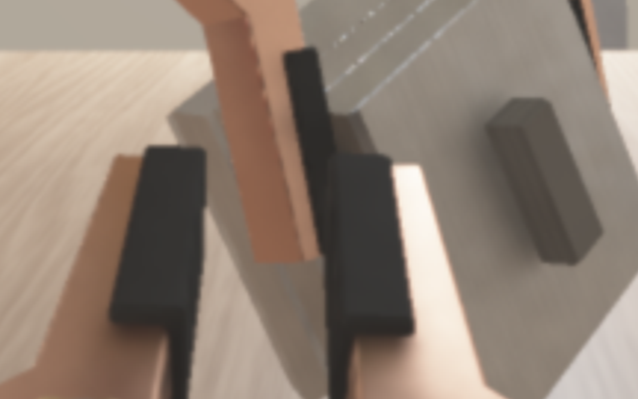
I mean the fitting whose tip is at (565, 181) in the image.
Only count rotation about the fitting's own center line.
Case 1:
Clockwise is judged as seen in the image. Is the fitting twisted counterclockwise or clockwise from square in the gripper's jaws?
counterclockwise

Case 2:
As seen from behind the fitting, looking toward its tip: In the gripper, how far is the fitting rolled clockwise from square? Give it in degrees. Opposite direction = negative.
+22

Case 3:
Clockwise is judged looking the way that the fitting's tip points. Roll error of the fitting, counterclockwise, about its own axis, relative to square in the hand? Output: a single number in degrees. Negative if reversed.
-22
